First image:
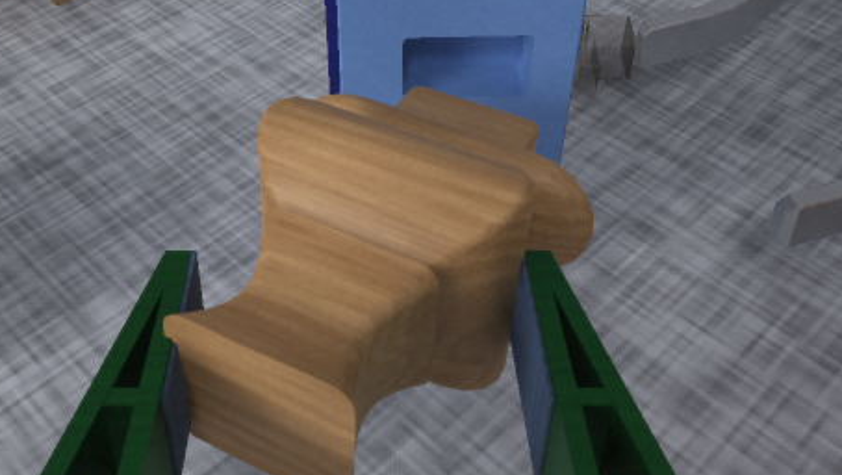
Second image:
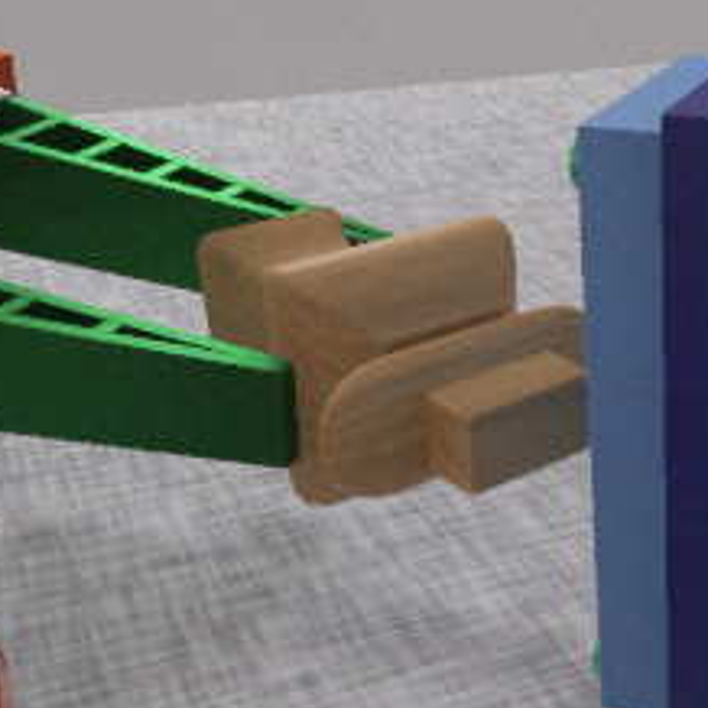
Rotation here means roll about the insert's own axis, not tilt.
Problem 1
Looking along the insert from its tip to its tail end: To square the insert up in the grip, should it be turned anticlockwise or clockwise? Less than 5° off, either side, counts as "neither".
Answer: neither
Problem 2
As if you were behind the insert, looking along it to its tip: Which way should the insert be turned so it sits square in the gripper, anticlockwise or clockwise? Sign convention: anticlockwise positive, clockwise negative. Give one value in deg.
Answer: +1
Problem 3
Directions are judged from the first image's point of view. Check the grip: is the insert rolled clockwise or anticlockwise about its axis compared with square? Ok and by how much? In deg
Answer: clockwise, 1°
